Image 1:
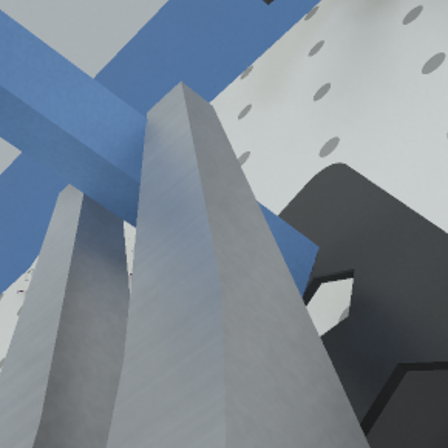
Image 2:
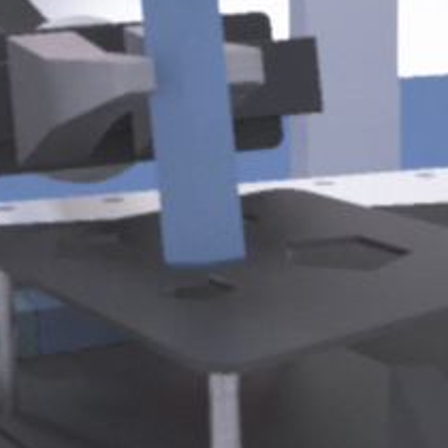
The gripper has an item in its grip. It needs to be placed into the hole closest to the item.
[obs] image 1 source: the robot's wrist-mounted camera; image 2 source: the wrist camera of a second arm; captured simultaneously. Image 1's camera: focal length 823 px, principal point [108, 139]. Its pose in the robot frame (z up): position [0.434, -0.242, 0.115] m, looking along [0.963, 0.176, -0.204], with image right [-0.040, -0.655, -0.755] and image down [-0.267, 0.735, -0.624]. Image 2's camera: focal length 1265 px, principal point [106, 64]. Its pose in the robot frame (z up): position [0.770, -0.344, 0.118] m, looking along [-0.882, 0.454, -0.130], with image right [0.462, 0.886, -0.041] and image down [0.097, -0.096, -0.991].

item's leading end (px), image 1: [288, 275]
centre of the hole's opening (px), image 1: [319, 306]
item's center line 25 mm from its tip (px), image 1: [186, 203]
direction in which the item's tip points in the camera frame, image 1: [0.76, 0.54, 0.37]
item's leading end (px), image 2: [206, 263]
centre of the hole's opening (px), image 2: [195, 287]
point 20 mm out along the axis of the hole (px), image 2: [192, 188]
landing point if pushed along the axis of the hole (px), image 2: [207, 293]
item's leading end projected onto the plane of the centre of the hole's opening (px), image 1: [311, 295]

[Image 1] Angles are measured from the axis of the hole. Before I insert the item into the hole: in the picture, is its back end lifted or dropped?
Dropped

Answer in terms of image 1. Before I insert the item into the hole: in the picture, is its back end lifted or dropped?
Dropped

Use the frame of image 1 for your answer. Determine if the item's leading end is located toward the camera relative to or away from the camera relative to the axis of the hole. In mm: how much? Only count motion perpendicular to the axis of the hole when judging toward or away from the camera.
away, 4 mm

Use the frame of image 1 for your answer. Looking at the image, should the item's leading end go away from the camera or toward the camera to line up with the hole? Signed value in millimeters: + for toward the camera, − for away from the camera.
4

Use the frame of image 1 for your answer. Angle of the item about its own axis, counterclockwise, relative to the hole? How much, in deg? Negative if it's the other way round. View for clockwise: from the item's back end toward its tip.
-21

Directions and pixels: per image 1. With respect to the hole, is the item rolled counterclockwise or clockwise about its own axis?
clockwise

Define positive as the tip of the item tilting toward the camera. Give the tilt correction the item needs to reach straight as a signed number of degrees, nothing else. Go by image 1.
10

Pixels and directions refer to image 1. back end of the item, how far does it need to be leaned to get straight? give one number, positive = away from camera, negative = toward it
+10°

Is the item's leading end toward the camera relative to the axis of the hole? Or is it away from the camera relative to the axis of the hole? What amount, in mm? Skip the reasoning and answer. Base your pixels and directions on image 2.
toward, 4 mm

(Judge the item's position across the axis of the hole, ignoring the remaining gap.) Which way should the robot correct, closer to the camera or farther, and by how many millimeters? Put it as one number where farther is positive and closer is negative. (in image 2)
+4 mm

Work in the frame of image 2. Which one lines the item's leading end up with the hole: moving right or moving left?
left
